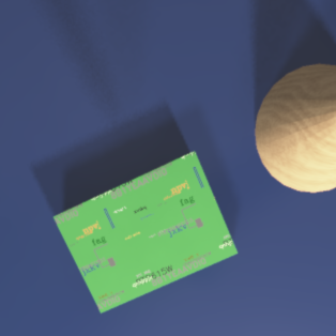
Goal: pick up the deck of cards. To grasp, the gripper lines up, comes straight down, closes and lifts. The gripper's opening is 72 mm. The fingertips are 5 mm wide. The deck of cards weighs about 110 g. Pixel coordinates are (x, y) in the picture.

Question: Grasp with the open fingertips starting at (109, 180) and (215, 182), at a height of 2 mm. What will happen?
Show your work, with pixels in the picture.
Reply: Way in: clear.
The fingers overlap it by 18 mm from their tips.
They meet a corner or a slope.
That's too steep for friction to hold.
Answer: It slips out as the fingers close.
